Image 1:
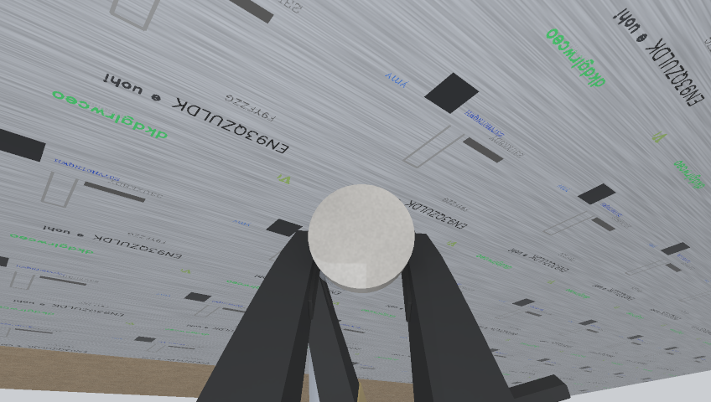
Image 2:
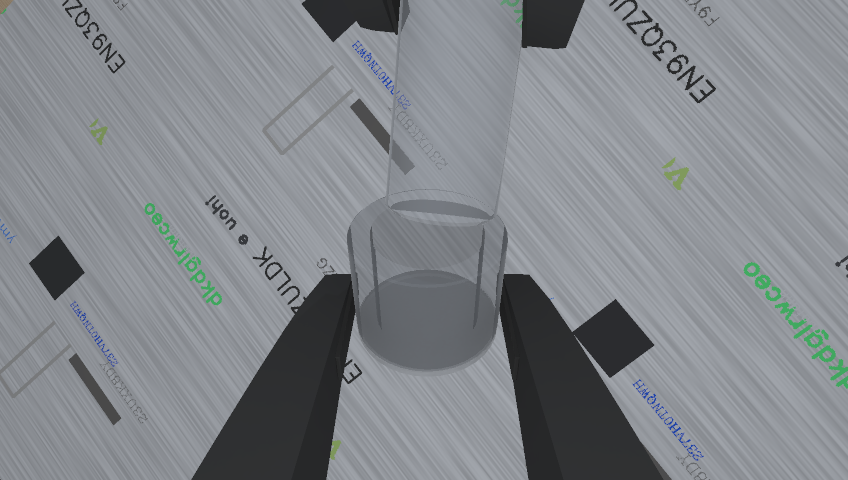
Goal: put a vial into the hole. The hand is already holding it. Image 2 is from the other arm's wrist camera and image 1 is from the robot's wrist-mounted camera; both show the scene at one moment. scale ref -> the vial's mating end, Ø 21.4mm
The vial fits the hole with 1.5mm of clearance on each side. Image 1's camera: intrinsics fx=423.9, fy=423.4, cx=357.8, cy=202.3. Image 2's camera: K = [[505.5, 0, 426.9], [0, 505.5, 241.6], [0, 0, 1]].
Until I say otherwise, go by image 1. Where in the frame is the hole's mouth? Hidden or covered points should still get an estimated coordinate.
(352,248)

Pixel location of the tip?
(363,266)

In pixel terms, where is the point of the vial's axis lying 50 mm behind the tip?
(361,238)

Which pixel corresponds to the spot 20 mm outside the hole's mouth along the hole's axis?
(351,259)

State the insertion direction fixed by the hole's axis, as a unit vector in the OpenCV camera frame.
[0.01, -0.08, 1.00]

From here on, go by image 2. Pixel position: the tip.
(440,211)

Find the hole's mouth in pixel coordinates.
(427,231)

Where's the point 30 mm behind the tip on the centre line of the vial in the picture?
(458,45)

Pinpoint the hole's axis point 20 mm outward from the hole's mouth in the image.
(427,146)

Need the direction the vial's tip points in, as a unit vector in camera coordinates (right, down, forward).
[-0.10, 0.95, 0.31]

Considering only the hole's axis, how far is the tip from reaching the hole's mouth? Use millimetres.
9.2 mm

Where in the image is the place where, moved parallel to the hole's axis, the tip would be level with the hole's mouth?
(440,249)

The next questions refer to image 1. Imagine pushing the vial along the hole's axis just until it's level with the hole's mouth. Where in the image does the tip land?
(363,261)

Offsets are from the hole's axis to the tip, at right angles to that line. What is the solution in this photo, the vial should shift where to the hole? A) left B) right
A

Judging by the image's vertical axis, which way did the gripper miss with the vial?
Down

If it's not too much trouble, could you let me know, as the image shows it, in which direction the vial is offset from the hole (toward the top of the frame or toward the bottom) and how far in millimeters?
Toward the bottom of the frame, 5.0 mm

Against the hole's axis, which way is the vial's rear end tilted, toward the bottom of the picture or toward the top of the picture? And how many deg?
up, 21 degrees

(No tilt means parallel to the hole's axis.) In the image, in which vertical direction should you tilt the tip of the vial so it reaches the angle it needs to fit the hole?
Up

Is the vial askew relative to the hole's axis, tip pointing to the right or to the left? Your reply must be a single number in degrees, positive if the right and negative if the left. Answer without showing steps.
+1

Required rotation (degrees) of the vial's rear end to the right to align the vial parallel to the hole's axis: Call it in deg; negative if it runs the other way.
+1
